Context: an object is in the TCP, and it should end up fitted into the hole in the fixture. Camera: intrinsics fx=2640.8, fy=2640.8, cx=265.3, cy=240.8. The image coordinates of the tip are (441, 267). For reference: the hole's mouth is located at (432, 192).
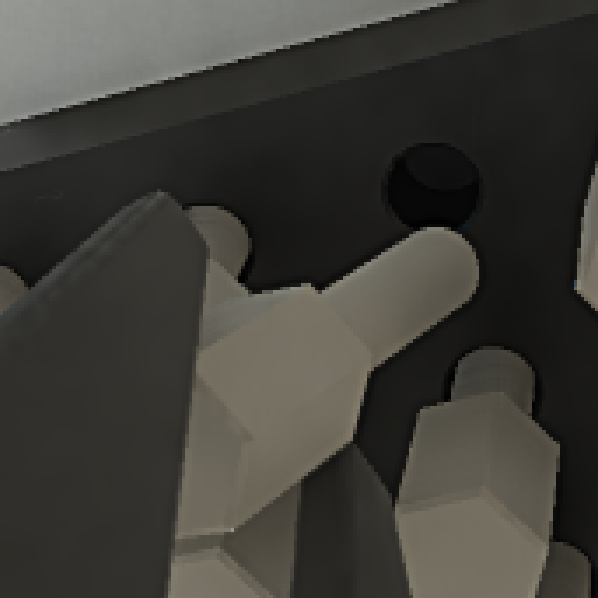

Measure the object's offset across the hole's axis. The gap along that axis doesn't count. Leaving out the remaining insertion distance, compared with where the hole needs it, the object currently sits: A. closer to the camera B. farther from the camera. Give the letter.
B
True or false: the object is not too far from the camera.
False
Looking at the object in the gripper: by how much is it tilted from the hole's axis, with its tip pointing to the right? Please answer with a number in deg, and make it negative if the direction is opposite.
17
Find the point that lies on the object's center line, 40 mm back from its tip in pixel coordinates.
(212, 421)
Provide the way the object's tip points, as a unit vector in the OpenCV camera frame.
[0.42, -0.24, 0.88]
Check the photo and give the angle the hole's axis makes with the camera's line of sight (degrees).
17°
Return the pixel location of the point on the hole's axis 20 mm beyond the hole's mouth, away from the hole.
(408, 271)
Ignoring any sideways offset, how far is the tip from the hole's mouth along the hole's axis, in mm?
10.0 mm
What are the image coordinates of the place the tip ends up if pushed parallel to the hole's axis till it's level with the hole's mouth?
(451, 227)
